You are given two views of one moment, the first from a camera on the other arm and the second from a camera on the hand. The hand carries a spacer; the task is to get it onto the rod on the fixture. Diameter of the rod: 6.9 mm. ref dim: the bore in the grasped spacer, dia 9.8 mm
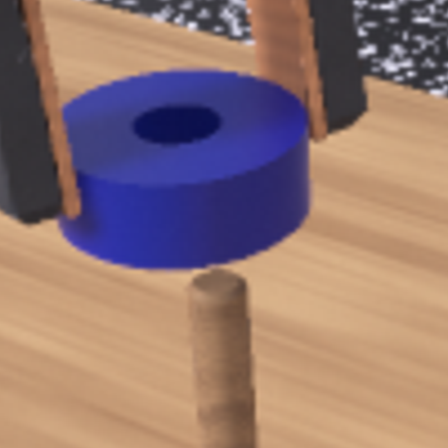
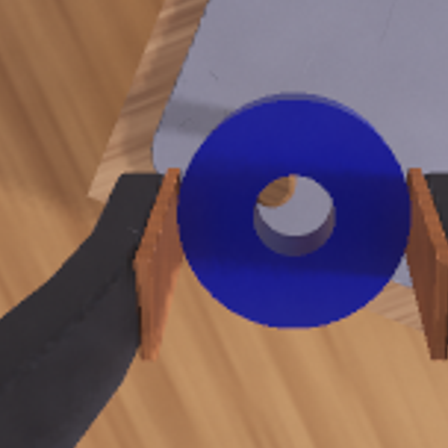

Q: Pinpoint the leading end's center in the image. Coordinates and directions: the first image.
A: (184, 208)
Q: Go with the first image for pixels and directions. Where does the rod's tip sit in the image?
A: (216, 281)
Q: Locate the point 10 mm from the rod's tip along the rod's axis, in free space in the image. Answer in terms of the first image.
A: (210, 203)
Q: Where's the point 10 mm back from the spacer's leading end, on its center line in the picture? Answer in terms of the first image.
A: (177, 125)
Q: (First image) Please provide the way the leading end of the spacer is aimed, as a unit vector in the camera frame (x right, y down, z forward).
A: [0.05, 0.84, 0.54]
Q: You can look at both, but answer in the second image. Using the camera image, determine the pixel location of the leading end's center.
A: (294, 199)
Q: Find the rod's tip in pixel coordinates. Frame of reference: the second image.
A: (271, 184)
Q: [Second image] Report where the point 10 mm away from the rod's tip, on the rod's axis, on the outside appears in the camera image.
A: (269, 198)
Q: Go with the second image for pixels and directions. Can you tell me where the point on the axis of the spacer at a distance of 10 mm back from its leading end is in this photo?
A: (294, 216)
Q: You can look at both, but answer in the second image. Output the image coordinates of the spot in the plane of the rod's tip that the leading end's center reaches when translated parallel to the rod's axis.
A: (294, 185)
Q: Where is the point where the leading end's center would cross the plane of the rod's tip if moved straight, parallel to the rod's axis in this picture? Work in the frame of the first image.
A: (190, 289)
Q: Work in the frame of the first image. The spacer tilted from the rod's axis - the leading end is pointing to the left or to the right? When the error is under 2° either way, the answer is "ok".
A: ok
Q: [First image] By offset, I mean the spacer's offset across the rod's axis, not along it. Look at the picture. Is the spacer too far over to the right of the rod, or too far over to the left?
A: left
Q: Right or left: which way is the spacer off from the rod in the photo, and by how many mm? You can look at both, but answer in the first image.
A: Left, 3.0 mm
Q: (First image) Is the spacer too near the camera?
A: Yes
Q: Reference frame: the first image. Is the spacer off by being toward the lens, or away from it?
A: Toward the lens, 1.3 mm.
